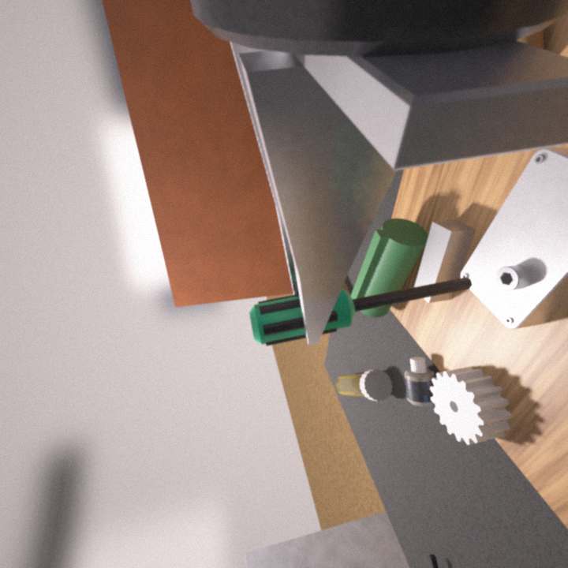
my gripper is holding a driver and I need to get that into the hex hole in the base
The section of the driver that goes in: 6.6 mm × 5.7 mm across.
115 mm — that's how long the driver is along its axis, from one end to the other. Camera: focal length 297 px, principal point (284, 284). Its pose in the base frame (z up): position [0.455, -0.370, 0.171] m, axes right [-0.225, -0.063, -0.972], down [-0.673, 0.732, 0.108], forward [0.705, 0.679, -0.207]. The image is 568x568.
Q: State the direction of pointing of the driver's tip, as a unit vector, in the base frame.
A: [-0.02, -0.12, -0.99]

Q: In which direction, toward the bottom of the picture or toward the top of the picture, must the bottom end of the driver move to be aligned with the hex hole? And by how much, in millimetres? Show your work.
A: Tip at (468, 282), hex hole at (506, 278)
Gap along the axis ≈ 31.4 mm
Pushed straight in, it lands at (516, 276)
Its miss has a component of 0.7 px toward the top of the picture
Scale that way ≈ 1.8 px/mm
Offset = 0.7 / 1.8 = 0.4 mm
So: 0.4 mm down

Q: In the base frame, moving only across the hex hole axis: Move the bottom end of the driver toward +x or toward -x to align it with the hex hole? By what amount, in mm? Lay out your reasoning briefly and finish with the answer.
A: Move toward the bottom of the picture ≈ 0.4 mm, along [-0.75, 0.66, 0.00]
Move away from the viewer ≈ 6.3 mm, along [0.66, 0.75, 0.00]
x: 0.4 × -0.75 + 6.3 × 0.66 = 3.9 mm
So: 3.9 mm +x

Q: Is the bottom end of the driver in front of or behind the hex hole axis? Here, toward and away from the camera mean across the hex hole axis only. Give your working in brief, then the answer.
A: Tip at (468, 282), hex hole at (506, 278)
Gap along the axis ≈ 31.4 mm
Pushed straight in, it lands at (516, 276)
Its miss has a component of 10.7 px toward the viewer
Scale that way ≈ 1.7 px/mm
Offset = 10.7 / 1.7 = 6.3 mm
So: in front

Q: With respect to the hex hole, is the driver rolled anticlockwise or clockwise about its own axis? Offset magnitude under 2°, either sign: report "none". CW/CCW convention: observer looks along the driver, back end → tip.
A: clockwise

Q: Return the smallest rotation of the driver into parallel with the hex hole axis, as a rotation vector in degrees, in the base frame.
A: [7, -1, 0]

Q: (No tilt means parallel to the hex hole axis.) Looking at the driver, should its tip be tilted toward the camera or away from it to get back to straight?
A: away

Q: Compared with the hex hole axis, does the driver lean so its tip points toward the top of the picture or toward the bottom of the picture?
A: up

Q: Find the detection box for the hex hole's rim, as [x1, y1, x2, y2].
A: [500, 272, 512, 284]

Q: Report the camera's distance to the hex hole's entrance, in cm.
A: 21.1 cm

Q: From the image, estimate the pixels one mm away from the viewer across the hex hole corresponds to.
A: 1.6

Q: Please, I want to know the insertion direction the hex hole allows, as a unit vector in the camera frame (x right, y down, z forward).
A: [0.97, -0.11, 0.21]

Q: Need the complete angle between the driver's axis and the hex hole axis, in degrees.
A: 7
